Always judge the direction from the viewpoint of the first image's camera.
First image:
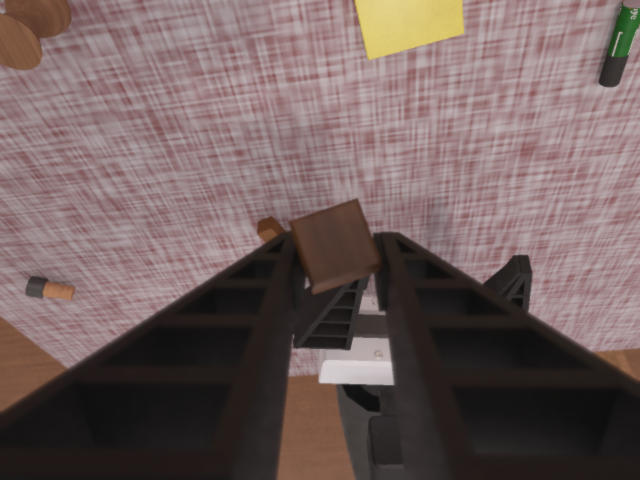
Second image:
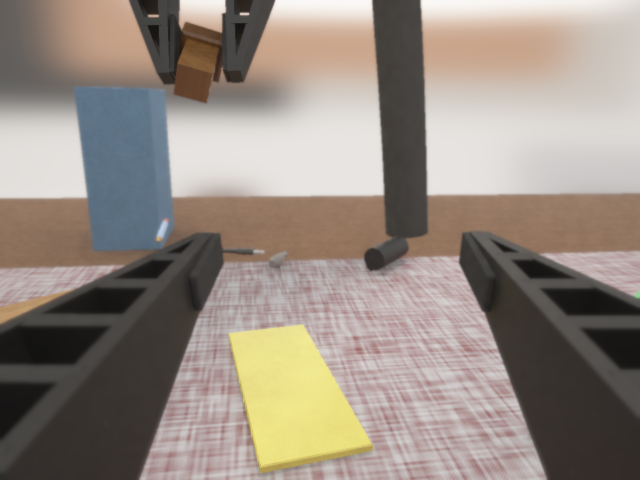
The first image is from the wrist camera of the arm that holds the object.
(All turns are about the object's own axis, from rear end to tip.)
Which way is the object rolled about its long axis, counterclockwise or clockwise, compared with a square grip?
Counterclockwise
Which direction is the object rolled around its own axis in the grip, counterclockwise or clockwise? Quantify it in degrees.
19° counterclockwise
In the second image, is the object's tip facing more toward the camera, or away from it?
Toward
